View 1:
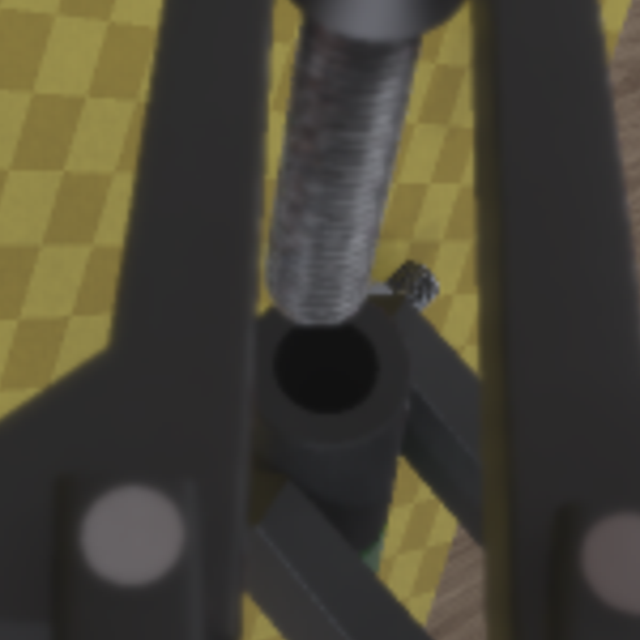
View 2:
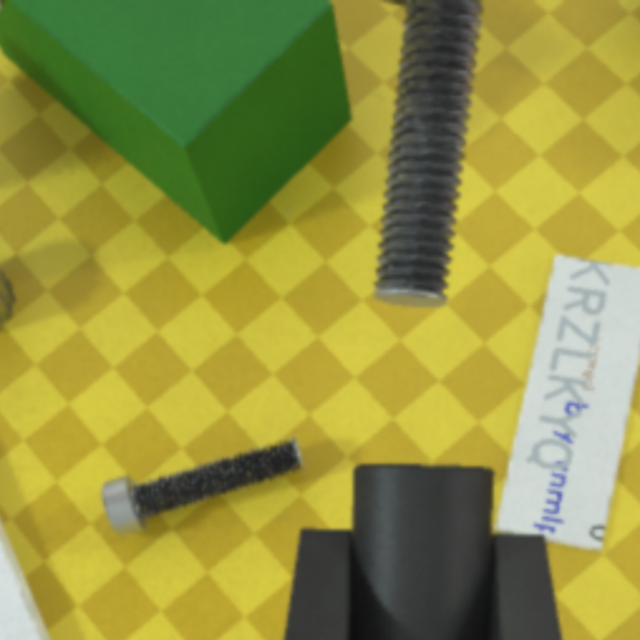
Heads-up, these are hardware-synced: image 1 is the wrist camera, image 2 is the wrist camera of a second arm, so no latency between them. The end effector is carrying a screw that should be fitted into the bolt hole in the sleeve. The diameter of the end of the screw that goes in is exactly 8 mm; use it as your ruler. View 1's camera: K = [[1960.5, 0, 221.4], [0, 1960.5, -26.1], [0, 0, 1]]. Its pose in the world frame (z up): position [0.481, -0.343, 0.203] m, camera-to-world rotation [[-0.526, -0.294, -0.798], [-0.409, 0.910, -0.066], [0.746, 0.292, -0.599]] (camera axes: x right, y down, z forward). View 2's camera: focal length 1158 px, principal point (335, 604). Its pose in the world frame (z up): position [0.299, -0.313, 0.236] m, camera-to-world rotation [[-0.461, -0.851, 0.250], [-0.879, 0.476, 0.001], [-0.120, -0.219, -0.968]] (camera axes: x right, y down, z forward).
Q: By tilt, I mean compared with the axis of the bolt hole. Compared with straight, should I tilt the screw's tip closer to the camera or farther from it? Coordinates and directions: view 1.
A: Farther from the camera.
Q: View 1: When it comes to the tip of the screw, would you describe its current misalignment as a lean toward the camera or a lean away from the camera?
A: Toward
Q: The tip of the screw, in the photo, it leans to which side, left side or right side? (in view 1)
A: left
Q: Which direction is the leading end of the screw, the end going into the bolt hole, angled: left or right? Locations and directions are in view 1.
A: left
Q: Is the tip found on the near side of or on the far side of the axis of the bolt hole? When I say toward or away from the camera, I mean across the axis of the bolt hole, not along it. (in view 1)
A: Near side
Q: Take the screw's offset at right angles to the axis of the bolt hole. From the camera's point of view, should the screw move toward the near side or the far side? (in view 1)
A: Toward the far side.
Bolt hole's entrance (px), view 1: (326, 365)
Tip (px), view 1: (315, 282)
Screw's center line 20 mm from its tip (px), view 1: (343, 124)
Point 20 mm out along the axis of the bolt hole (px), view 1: (337, 246)
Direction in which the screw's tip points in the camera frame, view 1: [-0.06, 0.65, 0.75]
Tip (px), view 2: (409, 301)
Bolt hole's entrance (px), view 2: (423, 466)
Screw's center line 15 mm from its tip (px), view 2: (427, 150)
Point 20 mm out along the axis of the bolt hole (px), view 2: (429, 268)
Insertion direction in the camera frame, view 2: [-0.02, 1.00, 0.09]
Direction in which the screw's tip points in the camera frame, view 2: [-0.11, 0.99, 0.11]
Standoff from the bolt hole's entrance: 16.8 mm
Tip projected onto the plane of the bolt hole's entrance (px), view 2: (404, 466)
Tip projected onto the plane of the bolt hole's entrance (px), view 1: (307, 379)
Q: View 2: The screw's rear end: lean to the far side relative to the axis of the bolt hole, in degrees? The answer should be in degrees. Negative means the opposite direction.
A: -1
